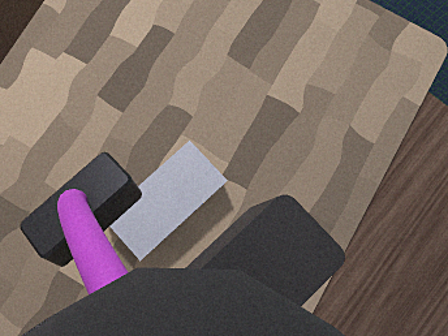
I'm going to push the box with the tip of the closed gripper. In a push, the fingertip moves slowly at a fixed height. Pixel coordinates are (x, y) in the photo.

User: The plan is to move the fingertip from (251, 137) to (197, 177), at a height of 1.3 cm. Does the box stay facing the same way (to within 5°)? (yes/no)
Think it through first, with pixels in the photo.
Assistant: In the photo, it goes mostly left.
The center of mass is at (165, 200).
The push's line passes through the center of mass.
Pushing left, through the center of mass, slides it with almost no turn.
Answer: yes
